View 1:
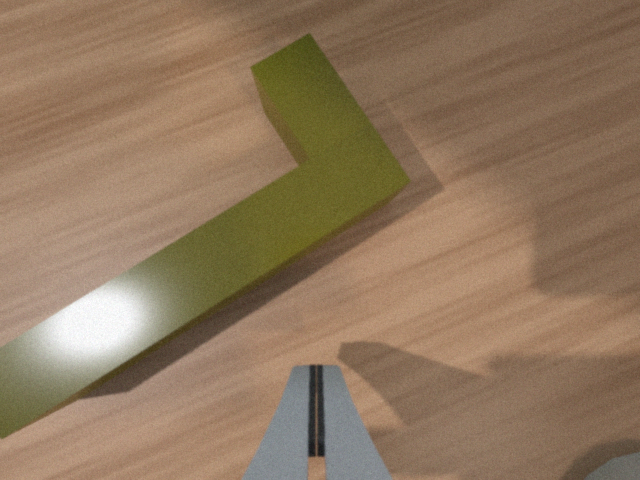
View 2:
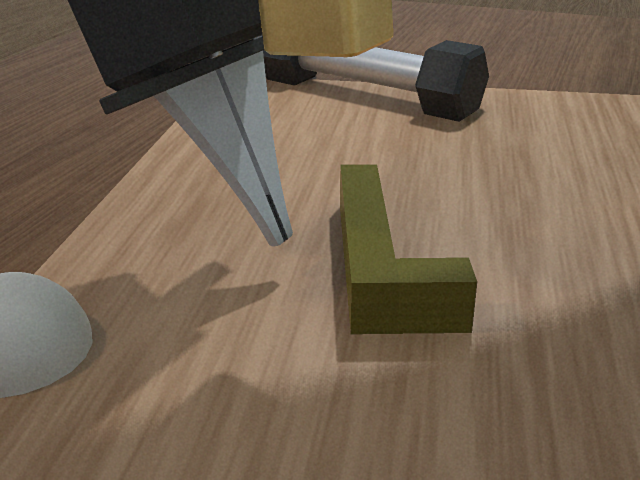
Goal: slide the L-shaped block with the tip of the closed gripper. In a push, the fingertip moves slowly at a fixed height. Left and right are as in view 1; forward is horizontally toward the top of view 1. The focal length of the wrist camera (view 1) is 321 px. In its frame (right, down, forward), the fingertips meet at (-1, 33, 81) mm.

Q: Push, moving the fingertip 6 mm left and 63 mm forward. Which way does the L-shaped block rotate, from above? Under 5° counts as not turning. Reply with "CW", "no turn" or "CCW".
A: CCW

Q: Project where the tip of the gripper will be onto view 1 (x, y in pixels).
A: (296, 131)

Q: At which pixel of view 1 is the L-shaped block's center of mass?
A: (234, 238)

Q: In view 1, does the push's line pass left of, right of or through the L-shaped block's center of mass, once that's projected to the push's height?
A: Right of it
